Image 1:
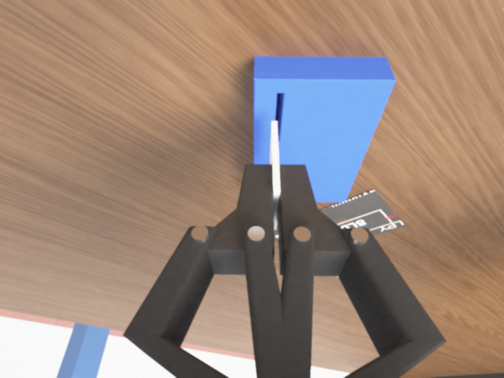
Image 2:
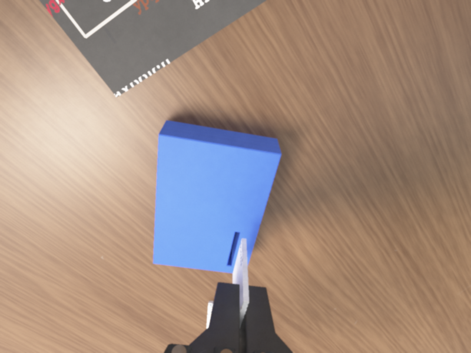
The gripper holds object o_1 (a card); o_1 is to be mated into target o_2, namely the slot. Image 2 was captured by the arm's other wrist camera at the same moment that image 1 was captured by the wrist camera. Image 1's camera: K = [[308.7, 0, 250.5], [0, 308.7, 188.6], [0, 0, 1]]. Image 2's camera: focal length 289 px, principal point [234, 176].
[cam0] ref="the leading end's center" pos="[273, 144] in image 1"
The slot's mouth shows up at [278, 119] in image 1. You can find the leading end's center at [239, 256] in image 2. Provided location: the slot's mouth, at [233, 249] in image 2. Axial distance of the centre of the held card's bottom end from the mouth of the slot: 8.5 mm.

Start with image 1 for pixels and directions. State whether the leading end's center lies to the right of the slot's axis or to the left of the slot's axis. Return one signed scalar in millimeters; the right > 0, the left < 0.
-2.5
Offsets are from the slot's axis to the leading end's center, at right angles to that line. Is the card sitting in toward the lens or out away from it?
out
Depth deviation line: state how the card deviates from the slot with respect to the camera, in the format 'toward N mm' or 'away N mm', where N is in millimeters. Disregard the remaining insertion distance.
away 5.0 mm
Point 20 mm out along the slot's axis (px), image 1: [280, 156]
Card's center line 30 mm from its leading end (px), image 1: [274, 207]
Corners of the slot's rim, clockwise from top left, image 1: [277, 93], [283, 93], [279, 141], [273, 141]
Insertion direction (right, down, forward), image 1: [0.02, -0.80, 0.60]
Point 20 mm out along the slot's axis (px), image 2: [233, 283]
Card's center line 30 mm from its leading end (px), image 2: [240, 315]
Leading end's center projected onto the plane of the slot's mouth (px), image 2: [239, 243]
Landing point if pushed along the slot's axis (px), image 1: [272, 129]
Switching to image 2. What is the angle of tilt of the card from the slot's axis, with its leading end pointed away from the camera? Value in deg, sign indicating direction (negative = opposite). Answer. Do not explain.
0.0
